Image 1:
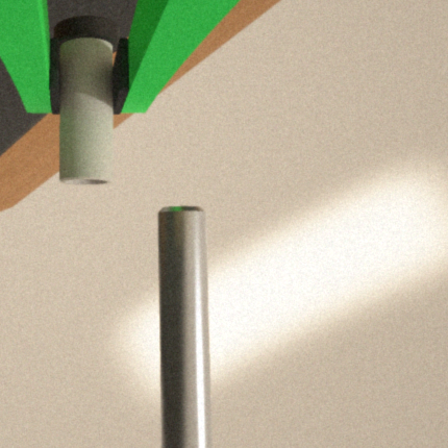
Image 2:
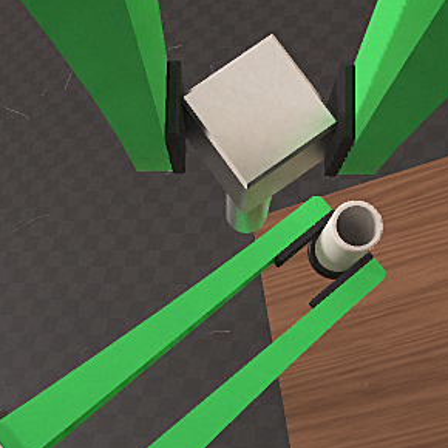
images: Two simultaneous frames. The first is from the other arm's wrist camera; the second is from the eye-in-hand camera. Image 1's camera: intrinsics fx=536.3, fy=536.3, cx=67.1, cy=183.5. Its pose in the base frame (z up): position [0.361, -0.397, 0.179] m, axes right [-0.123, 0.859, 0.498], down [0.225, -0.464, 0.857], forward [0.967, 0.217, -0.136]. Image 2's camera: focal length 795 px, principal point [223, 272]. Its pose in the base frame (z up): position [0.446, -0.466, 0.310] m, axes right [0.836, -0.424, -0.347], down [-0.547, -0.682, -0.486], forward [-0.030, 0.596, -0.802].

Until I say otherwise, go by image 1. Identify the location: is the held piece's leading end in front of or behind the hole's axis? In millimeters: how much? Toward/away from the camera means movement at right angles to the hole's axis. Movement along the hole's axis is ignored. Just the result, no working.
in front, 16 mm
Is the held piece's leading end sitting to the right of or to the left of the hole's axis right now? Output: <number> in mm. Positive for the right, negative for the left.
18
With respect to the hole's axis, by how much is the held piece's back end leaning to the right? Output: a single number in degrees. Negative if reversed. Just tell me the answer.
0
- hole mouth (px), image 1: [86, 182]
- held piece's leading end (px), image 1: [181, 207]
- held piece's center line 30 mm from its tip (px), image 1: [185, 381]
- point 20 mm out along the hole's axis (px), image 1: [86, 276]
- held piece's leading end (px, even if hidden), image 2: [246, 213]
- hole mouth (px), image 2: [356, 225]
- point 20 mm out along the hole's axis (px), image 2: [374, 204]
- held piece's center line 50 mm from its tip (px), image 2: [255, 140]
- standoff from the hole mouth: 7 mm
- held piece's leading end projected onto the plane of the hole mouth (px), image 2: [245, 220]
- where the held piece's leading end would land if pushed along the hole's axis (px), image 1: [181, 170]
